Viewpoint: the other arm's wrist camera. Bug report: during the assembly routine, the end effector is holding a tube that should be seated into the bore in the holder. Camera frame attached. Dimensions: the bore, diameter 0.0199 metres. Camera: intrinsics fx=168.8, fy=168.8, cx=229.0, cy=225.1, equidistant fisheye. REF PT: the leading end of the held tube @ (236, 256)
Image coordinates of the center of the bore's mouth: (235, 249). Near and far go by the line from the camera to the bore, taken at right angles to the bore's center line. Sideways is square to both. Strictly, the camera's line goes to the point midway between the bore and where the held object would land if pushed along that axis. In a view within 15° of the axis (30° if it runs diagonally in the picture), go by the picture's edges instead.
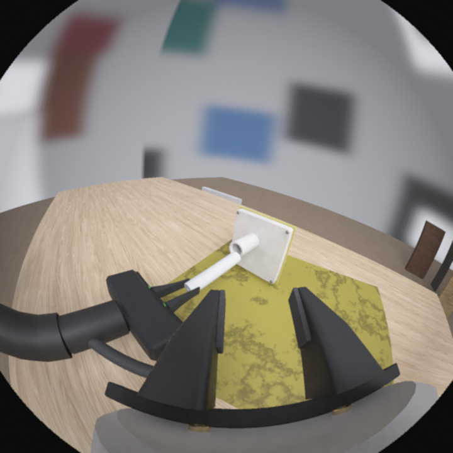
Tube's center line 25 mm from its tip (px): (225, 264)
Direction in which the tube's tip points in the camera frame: [0.67, -0.35, 0.66]
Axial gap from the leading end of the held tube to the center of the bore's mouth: 9.5 mm
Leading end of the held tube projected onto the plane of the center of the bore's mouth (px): (239, 254)
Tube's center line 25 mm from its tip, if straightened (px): (226, 262)
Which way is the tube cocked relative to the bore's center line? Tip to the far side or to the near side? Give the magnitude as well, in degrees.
7° to the near side
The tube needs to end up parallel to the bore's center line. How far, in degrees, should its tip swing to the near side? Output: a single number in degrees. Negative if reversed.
-7
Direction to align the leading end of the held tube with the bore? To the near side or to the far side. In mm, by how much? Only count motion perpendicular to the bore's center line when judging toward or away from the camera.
Can't tell exactly from this view: probably between 2.0 mm to the near side and 9.0 mm to the far side. A closer look or another angle would help.
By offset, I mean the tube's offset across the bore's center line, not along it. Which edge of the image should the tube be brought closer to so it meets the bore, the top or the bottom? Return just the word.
top
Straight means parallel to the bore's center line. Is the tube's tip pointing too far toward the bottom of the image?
No
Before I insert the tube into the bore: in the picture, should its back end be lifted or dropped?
Lifted
